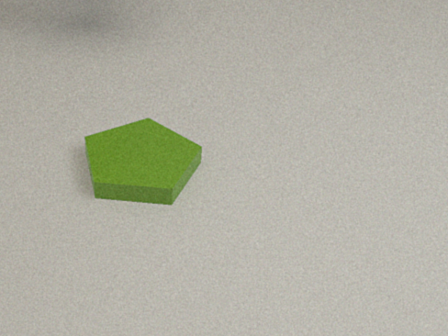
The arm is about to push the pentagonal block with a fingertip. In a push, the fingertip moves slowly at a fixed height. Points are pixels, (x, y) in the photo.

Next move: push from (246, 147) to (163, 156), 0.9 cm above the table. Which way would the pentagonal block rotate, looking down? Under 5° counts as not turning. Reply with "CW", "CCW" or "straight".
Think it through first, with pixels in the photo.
In the photo, it goes mostly left.
The center of mass is at (140, 161).
The push's line passes through the center of mass.
Pushing left, through the center of mass, slides it with almost no turn.
Answer: straight
